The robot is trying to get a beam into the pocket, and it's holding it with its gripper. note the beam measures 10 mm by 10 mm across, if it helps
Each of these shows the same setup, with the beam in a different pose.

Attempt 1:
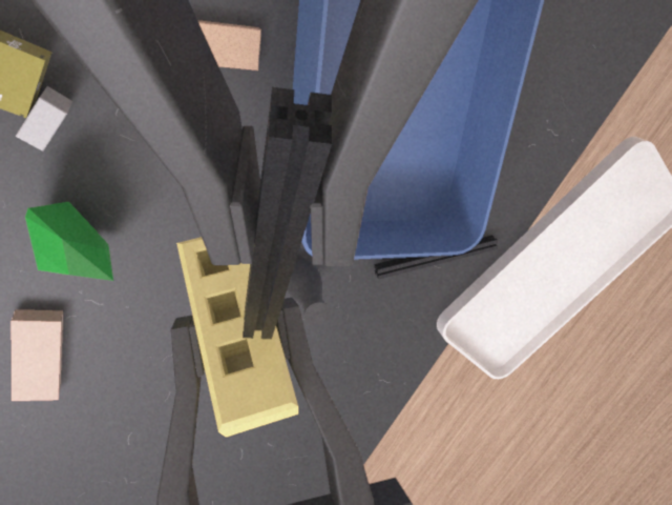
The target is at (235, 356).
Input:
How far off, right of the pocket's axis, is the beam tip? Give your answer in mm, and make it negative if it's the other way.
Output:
7.9
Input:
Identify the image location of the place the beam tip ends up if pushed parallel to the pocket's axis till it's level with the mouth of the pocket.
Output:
(259, 331)
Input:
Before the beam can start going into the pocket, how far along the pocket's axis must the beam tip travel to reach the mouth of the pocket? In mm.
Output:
Can't tell exactly from nearly end-on: probably 0 to 17 mm. A side view would help.

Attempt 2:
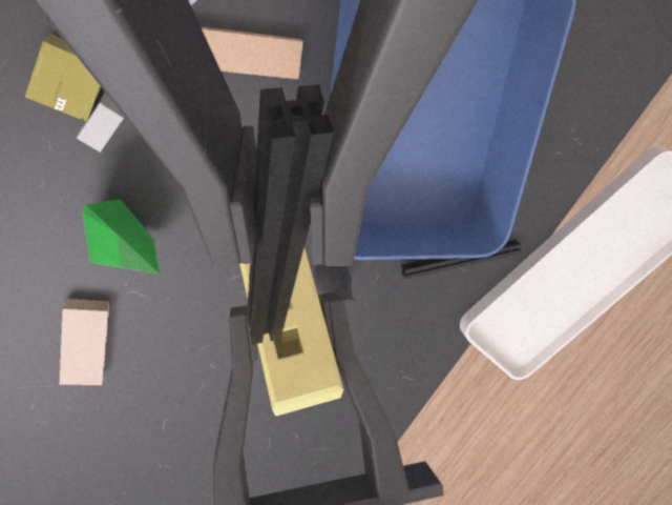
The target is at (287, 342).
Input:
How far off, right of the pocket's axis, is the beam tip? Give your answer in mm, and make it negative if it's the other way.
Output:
-7.2
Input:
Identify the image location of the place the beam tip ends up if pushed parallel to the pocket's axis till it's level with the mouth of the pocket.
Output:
(269, 347)
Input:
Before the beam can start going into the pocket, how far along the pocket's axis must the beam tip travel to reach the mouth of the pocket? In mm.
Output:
Can't tell exactly from nearly end-on: probably 13 to 37 mm. A side view would help.

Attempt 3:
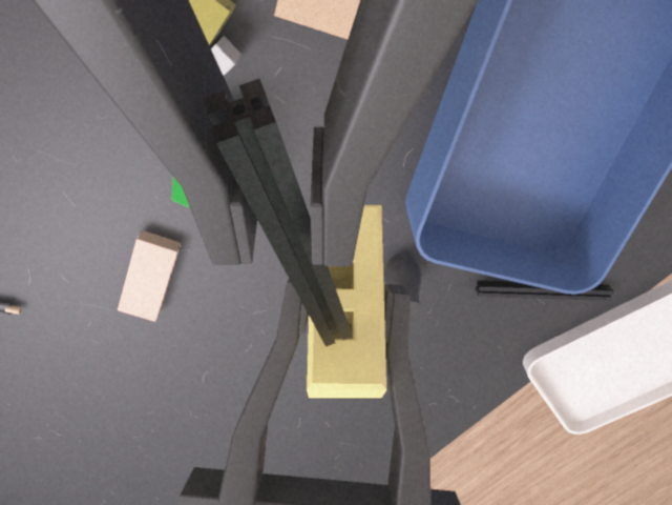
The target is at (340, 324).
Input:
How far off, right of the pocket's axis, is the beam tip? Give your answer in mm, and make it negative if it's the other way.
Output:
-2.0
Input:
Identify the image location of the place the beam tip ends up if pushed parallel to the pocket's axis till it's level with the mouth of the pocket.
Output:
(334, 334)
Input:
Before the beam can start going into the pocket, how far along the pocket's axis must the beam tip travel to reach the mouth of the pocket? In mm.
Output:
Can't tell exactly from nearly end-on: probably 0 to 16 mm. A side view would help.
